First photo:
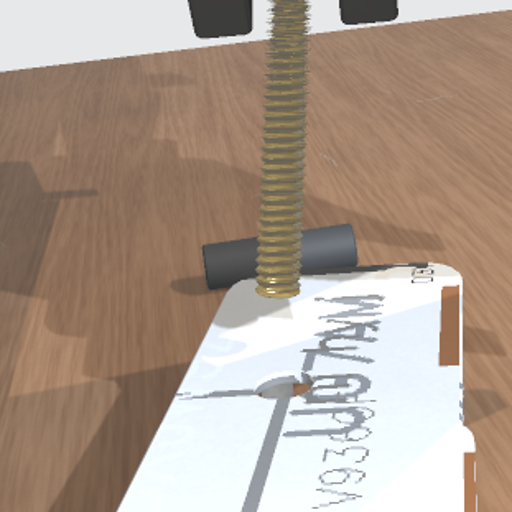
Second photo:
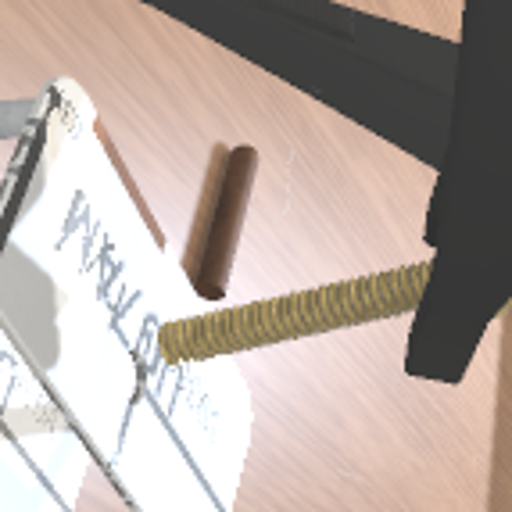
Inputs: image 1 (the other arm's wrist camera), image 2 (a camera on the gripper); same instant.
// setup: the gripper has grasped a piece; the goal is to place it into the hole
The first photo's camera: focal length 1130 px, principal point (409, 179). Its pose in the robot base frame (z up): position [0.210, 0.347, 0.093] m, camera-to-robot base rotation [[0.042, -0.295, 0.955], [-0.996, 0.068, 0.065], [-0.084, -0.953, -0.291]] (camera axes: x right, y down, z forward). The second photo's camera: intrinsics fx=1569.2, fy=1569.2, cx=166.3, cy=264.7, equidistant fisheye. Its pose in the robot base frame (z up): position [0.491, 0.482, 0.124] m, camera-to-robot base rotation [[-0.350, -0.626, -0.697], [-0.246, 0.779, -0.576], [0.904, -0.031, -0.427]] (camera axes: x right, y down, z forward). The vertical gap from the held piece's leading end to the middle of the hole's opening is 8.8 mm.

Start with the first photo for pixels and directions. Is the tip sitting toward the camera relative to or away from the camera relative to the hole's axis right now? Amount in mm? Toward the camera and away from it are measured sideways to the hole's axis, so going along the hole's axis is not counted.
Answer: 8.8 mm away
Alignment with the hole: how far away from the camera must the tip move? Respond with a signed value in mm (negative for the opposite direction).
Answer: -8.8
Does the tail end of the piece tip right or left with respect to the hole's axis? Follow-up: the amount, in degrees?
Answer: 9 degrees right
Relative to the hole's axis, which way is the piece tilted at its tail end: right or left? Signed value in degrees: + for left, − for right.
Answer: -9
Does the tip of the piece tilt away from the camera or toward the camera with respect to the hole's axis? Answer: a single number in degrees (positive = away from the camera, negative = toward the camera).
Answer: -6
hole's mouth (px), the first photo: (284, 384)
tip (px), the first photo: (277, 292)
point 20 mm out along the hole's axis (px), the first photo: (264, 233)
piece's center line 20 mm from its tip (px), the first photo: (284, 139)
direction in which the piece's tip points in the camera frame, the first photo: [-0.06, 0.98, 0.16]
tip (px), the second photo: (168, 345)
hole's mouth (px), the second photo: (133, 377)
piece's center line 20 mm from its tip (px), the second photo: (310, 312)
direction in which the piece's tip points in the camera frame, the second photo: [-0.87, 0.22, 0.43]
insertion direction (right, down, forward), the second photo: [-0.90, 0.03, 0.43]
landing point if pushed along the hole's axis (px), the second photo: (107, 345)
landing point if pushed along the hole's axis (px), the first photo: (285, 354)
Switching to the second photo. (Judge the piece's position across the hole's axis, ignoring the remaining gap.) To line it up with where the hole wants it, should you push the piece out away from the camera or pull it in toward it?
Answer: Push out
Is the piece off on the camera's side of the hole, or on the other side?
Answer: the camera's side
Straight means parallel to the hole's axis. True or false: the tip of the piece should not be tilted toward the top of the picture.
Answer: False
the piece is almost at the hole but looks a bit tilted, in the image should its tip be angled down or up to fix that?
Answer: its tip should be angled up.
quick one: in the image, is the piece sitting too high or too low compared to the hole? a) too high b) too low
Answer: a
